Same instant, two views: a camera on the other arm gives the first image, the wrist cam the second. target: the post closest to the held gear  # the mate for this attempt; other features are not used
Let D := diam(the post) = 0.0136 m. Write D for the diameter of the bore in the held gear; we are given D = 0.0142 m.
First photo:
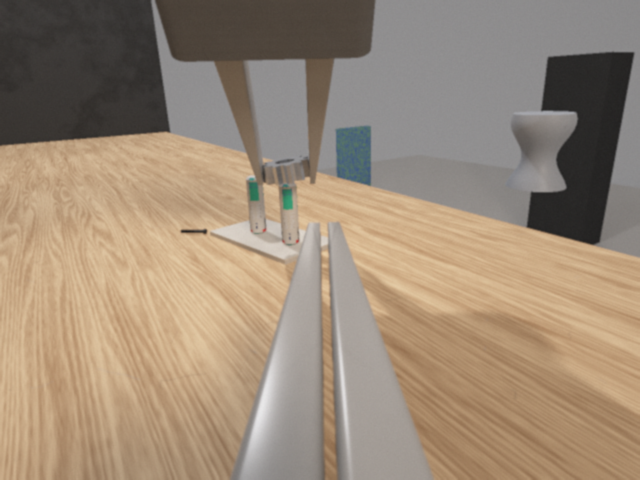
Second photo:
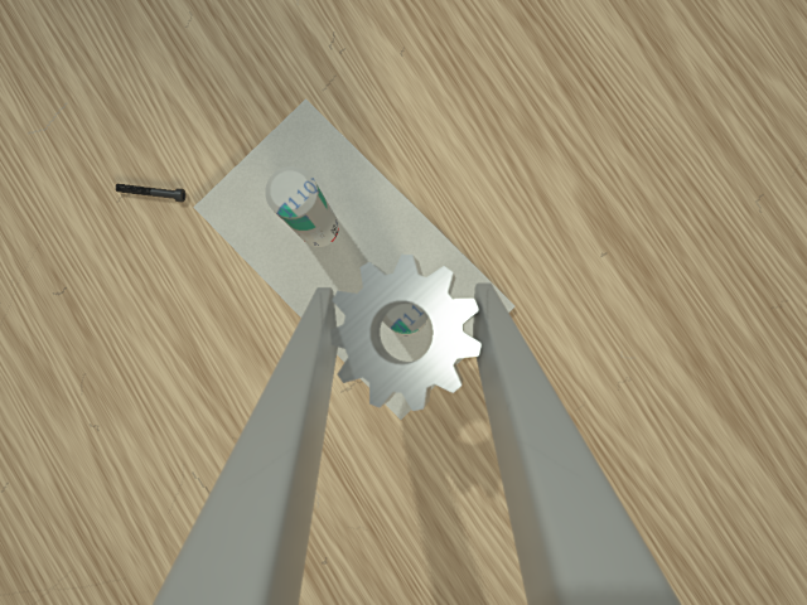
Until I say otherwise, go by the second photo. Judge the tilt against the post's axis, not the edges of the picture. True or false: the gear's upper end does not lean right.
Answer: true
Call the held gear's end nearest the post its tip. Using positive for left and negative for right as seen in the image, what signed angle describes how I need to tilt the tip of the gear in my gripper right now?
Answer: 7°
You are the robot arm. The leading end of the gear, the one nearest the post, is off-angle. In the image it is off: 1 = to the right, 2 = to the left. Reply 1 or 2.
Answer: 1
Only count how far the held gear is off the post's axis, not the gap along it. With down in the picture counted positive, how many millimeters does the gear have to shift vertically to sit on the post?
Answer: -6.9 mm
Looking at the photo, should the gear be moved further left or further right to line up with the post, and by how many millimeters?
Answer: Further left, 1.2 mm
